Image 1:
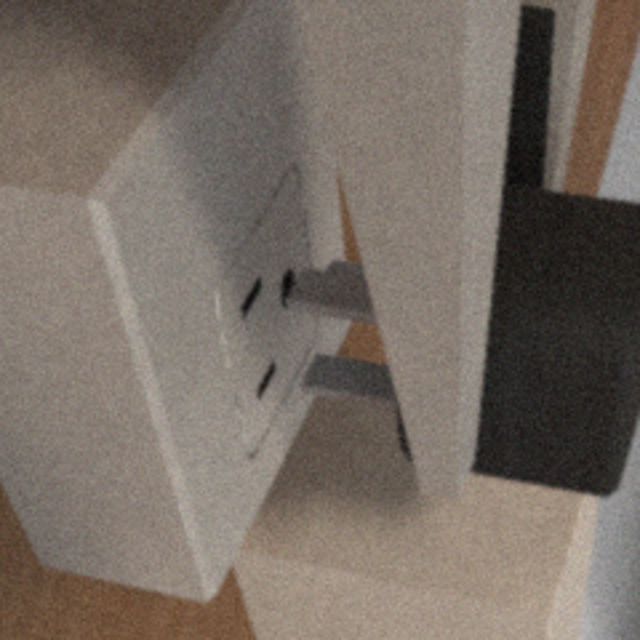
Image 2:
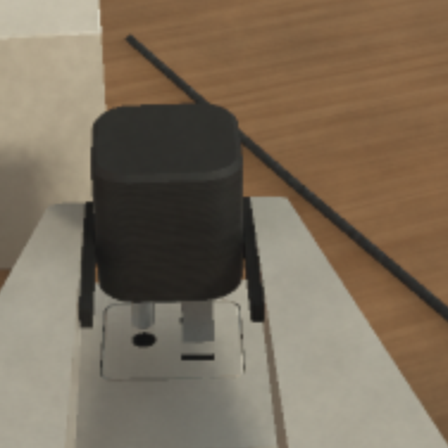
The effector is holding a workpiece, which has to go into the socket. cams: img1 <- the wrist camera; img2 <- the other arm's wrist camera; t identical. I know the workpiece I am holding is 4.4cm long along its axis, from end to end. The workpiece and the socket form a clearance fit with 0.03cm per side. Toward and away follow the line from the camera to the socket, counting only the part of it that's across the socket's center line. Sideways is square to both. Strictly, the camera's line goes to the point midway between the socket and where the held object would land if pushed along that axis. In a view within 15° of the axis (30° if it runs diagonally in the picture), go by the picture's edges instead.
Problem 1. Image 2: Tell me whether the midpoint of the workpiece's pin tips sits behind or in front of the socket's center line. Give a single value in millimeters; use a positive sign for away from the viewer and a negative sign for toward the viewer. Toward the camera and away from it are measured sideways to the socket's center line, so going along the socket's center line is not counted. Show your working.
Image 2: tip at (172, 322), socket at (172, 339)
Image 1: tip at (314, 306), socket at (272, 315)
Let g be the gap along the axis, d the offset away from image 2's camera, and s the offset to the right in image 2
s ≈ 0.0 mm
In image 2 it looks 3.4 mm out along the axis: 0.8 g + 0.6 d = 3.4
In image 1 it looks -2.0 mm across the axis (down is positive): 0.76 d + 0.65 s = -2.0
Solving: g = 6.2 mm, d = -2.6 mm
Answer: -2.6
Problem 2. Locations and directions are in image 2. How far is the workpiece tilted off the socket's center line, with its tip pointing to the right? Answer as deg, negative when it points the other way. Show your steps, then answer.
Tip at (172, 322)
30 mm back along its center line: (167, 199)
If it were straight, that would be at (167, 197)
The difference has a component of 0.1 px to the left
At about 5.2 px/mm, that's 0.1 / 5.2 = 0.0 mm
Its tail end leans asin(0.0 / 30) = 0° that way
Answer: 0
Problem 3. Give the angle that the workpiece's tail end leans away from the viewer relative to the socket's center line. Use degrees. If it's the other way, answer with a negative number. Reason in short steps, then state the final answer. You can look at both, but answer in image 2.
If it were straight, the workpiece would be seen about 54° from end-on
It's seen about 53° from end-on
Its tail end leans 54 - 53 = 1° toward the viewer, so its tip points away from the viewer
Answer: -1
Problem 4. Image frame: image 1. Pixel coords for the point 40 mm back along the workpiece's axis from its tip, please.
(615, 355)
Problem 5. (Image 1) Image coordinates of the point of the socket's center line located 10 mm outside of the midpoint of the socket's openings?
(343, 328)
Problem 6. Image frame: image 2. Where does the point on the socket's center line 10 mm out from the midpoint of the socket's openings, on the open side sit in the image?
(171, 300)
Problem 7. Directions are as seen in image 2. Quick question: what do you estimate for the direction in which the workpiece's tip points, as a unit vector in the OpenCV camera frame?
[0.01, 0.84, 0.55]
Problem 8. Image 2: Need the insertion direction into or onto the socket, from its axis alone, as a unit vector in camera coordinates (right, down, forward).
[0.01, 0.84, 0.54]
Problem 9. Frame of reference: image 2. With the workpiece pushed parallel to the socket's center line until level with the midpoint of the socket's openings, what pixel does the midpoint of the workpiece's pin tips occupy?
(172, 346)
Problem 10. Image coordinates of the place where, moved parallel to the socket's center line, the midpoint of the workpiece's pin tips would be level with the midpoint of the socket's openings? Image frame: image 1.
(269, 298)
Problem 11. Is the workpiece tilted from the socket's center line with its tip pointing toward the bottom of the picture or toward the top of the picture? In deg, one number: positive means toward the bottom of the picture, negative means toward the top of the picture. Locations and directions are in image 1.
1
